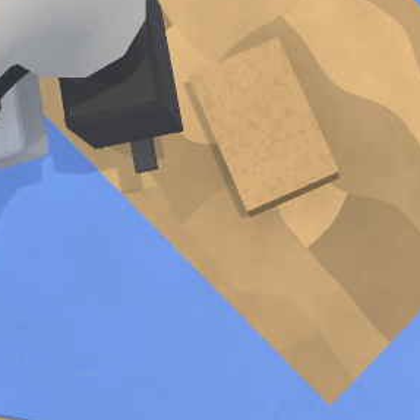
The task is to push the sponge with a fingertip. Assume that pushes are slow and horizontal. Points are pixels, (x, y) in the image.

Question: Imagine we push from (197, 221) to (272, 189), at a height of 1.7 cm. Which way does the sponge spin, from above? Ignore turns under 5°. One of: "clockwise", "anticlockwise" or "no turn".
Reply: anticlockwise

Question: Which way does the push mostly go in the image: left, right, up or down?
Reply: right
